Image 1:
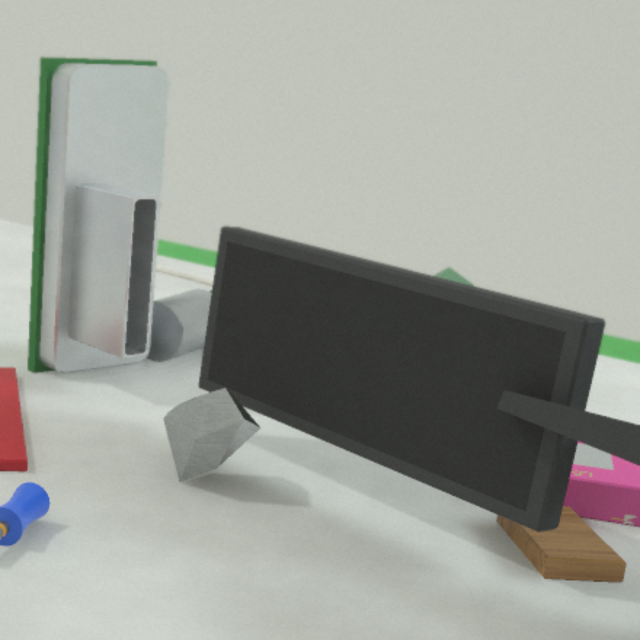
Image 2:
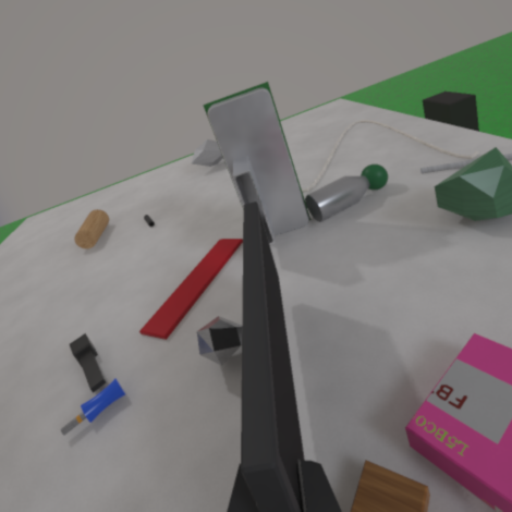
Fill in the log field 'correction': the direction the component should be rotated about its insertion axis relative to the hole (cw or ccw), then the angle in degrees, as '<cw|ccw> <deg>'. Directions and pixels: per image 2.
ccw 4
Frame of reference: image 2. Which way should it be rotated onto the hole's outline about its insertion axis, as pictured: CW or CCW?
CCW
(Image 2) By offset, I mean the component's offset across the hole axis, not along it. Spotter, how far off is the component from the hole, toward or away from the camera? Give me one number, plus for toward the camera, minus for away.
-2.2 mm
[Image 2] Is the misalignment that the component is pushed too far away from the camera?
Yes
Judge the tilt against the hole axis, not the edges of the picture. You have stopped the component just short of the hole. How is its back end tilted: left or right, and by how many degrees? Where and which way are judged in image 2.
Left, 2°
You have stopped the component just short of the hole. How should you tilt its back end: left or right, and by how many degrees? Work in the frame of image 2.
Right, 2°
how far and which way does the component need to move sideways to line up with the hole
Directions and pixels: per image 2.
1.9 mm left
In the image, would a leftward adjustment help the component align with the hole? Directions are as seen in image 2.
Yes
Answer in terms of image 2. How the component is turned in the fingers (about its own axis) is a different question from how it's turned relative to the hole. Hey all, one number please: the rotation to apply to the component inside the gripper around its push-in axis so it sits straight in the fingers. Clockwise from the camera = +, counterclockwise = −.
15°
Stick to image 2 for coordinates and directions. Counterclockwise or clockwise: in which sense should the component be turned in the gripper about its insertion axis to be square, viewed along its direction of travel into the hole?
Clockwise
